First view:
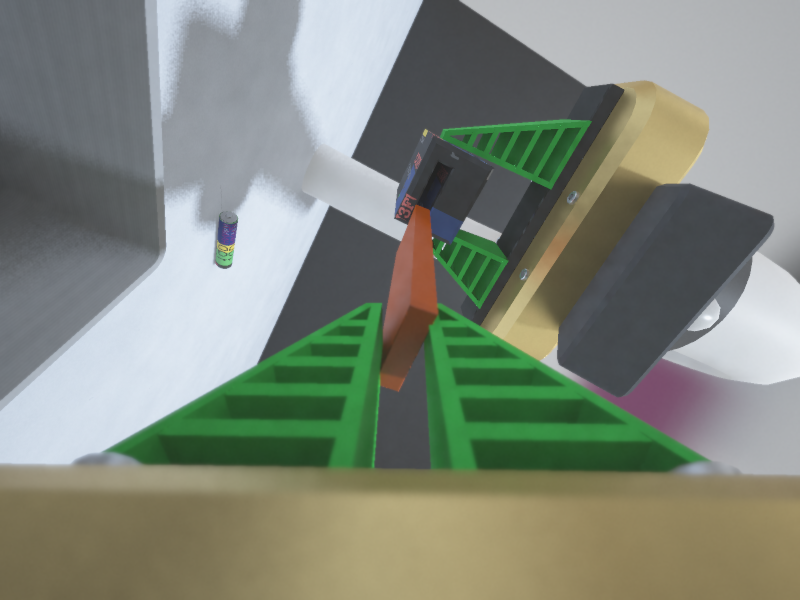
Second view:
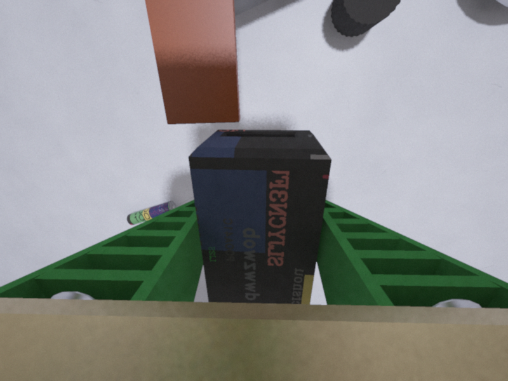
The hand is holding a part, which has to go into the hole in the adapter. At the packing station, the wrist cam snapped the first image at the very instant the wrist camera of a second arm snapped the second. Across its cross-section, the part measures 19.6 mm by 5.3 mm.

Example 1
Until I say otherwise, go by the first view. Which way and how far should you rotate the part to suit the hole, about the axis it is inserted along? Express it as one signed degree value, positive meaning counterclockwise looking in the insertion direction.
-5°

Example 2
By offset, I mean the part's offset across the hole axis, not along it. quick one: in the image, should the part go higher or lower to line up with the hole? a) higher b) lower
a

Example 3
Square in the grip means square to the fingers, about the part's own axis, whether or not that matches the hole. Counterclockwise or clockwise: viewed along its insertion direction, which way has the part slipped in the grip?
It has slipped clockwise in the grip.

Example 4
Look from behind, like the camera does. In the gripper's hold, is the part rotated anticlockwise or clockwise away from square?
It's rotated clockwise by 21 degrees.

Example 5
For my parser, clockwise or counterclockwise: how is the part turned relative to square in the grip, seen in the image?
clockwise

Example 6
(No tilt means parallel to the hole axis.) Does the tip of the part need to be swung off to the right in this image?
No.

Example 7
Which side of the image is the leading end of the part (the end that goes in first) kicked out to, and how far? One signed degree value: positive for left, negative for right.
-2°

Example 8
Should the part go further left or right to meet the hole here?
right
